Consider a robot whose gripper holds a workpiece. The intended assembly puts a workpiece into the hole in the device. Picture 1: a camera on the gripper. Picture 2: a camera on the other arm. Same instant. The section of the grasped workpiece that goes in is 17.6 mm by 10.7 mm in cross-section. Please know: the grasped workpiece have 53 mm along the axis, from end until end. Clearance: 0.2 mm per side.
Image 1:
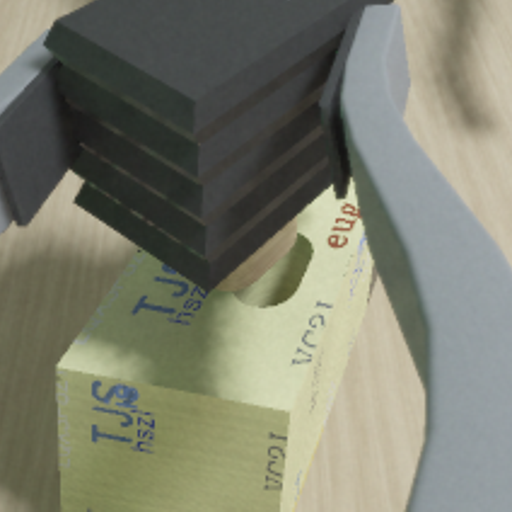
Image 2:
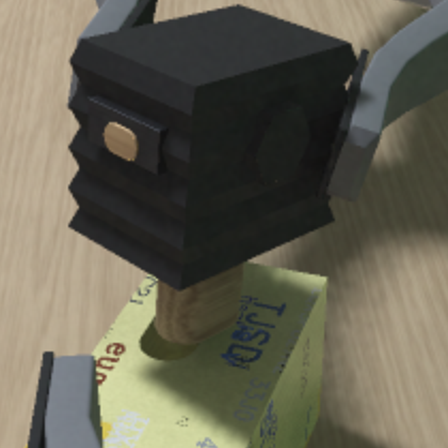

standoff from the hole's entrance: 2.6 mm
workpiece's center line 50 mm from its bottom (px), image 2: [218, 61]
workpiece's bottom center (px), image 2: [197, 322]
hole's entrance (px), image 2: [175, 330]
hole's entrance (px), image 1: [273, 266]
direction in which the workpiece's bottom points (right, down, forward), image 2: [-0.08, 0.86, 0.50]
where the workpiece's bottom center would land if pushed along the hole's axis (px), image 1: [248, 264]
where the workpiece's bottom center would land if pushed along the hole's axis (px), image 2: [197, 333]
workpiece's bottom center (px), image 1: [249, 252]
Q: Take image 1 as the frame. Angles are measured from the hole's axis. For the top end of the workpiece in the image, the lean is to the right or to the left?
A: left
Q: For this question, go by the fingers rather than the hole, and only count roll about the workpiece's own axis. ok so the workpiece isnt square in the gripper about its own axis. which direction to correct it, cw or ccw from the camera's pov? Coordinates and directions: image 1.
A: ccw
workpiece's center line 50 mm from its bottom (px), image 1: [235, 14]
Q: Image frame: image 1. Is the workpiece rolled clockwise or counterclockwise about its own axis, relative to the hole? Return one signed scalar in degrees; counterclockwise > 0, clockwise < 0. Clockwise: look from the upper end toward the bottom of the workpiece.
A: -24
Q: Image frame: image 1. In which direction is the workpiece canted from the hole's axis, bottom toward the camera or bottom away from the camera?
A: away
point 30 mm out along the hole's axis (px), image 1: [286, 124]
